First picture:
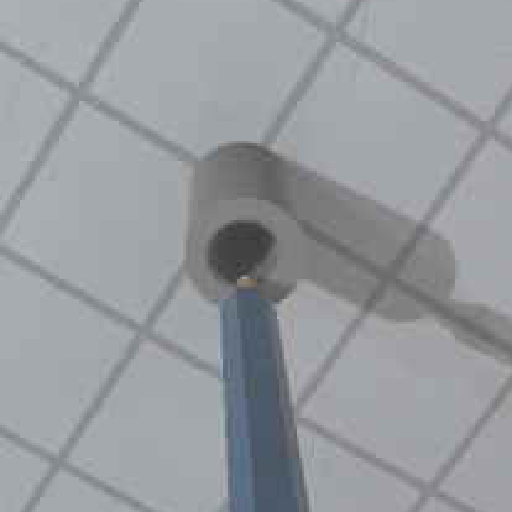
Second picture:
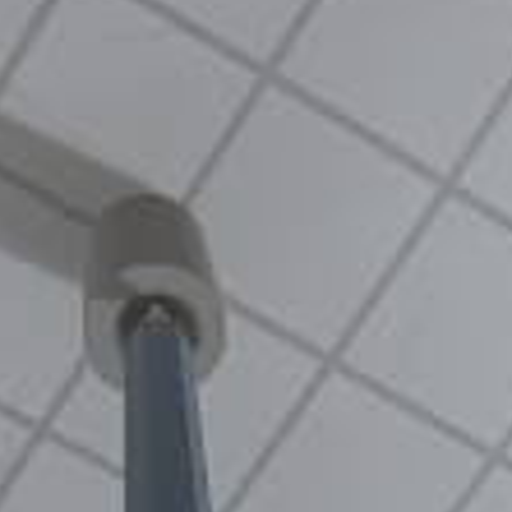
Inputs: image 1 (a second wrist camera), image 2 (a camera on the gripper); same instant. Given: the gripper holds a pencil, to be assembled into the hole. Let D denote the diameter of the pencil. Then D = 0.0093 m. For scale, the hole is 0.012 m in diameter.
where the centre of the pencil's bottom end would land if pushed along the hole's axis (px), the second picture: (155, 307)
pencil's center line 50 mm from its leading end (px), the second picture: (164, 451)
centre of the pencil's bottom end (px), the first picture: (244, 278)
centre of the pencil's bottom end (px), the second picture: (155, 308)
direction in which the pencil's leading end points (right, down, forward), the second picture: [0.01, -0.26, 0.97]
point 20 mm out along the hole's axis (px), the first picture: (248, 295)
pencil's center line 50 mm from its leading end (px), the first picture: (257, 392)
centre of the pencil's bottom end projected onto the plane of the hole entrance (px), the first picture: (244, 277)
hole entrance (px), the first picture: (245, 256)
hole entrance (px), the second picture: (154, 333)
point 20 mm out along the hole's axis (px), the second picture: (159, 382)
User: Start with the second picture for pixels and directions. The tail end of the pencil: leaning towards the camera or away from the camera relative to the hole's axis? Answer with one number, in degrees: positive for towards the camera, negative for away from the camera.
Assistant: -1
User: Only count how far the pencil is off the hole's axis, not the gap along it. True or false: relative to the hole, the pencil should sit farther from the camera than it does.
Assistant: True
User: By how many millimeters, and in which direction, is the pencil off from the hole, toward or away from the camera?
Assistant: 4.0 mm toward the camera
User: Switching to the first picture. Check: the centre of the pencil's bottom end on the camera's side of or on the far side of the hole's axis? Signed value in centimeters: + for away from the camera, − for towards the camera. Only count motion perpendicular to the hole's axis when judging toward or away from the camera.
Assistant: 0.40
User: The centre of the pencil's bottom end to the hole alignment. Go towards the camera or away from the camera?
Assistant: towards
